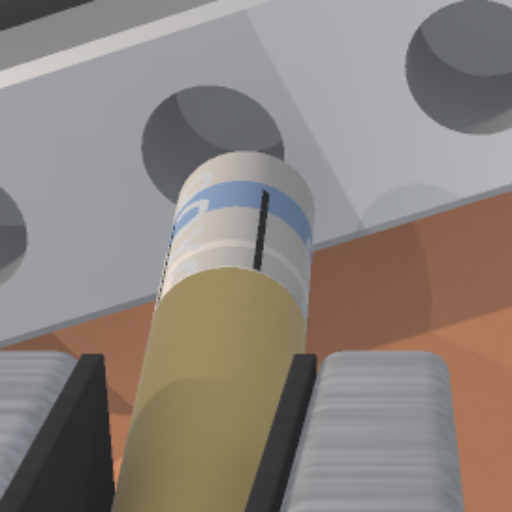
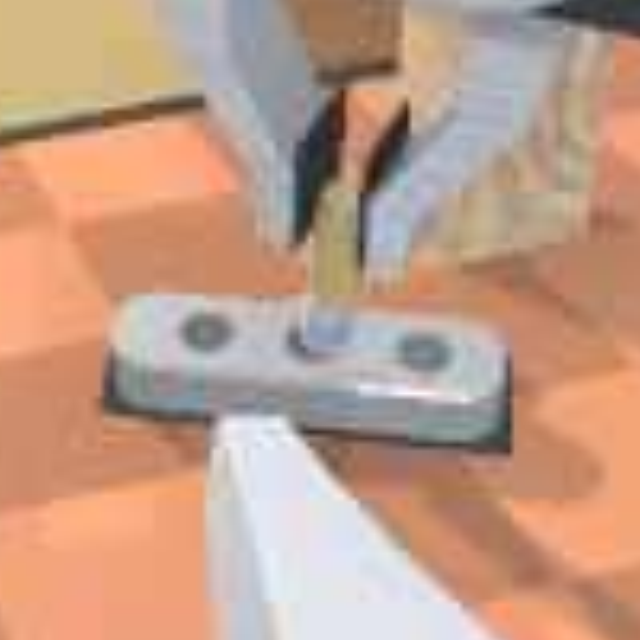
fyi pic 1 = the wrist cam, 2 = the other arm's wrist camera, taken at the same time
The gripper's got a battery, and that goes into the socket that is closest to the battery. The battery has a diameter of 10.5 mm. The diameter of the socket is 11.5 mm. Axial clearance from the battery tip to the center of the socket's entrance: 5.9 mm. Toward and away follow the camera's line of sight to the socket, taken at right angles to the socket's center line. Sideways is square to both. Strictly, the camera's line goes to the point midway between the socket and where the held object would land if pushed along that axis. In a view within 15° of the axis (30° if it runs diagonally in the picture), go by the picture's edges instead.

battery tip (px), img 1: [246, 208]
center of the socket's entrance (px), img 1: [213, 151]
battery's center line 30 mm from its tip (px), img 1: [212, 450]
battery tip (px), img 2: [326, 335]
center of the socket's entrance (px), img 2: [313, 341]
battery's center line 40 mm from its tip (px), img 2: [347, 211]
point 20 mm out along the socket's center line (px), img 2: [315, 276]
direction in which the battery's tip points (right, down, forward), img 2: [0.06, 0.65, 0.76]
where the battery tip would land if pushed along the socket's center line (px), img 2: [325, 354]
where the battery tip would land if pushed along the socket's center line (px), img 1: [259, 176]

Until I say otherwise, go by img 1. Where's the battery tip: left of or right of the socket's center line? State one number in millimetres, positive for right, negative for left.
4.2

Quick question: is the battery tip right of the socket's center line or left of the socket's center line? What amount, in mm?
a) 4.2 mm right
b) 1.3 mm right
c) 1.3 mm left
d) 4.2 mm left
a

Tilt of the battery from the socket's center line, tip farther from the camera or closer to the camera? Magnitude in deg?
closer, 1°

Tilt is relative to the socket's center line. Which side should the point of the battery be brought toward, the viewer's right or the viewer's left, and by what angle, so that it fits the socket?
The viewer's right, 7°

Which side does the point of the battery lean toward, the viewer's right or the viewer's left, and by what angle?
The viewer's left, 7°

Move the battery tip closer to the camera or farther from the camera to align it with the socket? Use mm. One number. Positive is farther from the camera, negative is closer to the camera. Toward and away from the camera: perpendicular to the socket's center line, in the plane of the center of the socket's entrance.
-0.5

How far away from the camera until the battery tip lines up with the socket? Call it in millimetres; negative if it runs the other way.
-0.5
